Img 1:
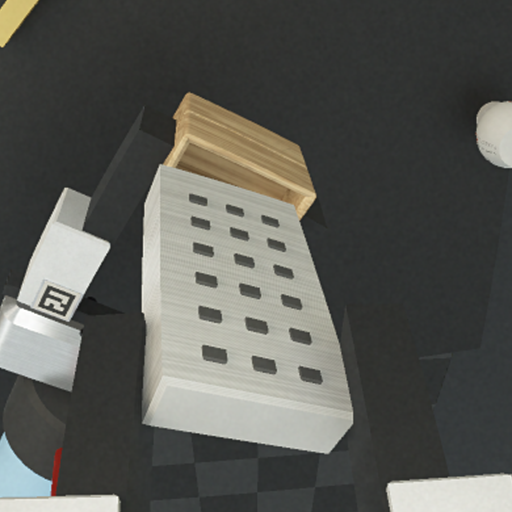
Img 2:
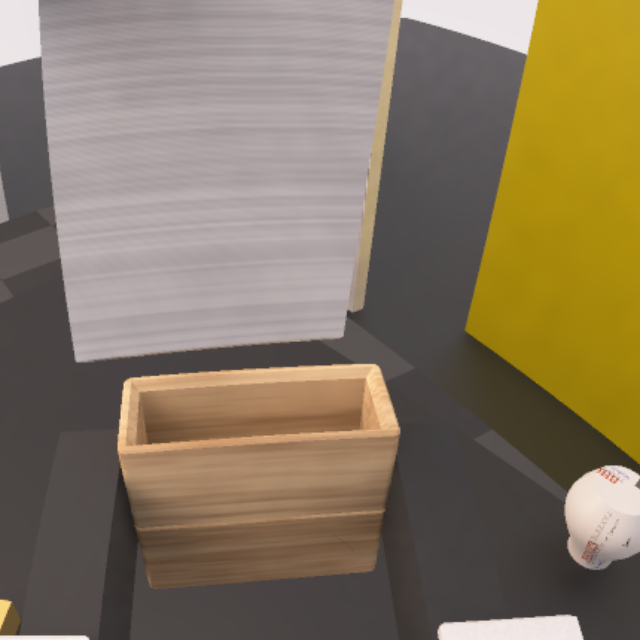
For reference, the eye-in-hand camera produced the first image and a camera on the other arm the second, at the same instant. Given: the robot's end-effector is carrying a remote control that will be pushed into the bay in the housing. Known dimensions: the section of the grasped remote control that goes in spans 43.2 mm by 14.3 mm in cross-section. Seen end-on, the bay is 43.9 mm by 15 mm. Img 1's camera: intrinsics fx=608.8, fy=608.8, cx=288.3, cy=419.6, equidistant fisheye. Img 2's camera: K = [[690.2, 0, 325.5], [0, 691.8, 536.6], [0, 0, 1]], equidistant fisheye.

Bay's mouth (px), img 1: (238, 189)
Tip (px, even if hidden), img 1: (219, 201)
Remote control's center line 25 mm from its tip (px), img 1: (226, 247)
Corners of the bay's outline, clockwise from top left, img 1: (189, 144), (306, 198), (282, 231), (168, 181)
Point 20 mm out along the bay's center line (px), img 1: (242, 219)
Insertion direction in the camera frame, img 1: [-0.12, -0.76, 0.64]
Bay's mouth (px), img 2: (256, 402)
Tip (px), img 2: (206, 328)
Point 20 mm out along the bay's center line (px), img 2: (255, 310)
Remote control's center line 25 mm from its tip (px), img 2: (207, 190)
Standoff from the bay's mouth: 16 mm
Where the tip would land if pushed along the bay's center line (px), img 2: (211, 402)
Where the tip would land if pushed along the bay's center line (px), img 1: (218, 177)
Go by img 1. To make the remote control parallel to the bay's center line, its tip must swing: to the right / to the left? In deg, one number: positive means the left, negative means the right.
-2
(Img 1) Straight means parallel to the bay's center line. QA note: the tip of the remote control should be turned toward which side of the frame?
Right
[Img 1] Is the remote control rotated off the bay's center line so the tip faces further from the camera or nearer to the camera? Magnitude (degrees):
Nearer, 2 degrees
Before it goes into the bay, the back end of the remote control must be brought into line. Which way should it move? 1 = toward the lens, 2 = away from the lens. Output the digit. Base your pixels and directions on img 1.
1
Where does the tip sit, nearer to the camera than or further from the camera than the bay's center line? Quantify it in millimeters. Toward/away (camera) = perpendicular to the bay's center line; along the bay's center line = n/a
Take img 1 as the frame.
Nearer, 5 mm
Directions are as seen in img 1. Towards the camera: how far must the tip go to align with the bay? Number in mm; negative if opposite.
-5
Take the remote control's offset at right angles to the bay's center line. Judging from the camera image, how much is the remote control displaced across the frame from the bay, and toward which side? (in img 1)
6 mm toward the left
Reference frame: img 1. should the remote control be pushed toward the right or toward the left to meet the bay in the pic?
toward the right
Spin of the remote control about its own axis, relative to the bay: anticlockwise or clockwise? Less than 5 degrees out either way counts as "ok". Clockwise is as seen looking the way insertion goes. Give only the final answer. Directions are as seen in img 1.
Anticlockwise
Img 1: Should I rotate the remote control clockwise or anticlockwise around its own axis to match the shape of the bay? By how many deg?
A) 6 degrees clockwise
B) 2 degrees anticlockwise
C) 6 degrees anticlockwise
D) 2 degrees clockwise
A
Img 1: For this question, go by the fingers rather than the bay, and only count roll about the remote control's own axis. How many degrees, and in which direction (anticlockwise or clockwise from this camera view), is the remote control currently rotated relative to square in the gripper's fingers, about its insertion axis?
25°, clockwise
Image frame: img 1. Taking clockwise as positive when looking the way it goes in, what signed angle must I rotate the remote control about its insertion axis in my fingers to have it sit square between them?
-25°
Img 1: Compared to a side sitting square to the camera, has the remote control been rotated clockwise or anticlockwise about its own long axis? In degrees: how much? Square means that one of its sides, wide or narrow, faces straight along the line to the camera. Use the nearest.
Clockwise, 30 degrees
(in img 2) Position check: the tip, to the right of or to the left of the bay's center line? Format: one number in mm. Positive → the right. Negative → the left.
-8
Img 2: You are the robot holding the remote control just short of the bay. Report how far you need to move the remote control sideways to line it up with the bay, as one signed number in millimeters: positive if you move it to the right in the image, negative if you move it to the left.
+8 mm
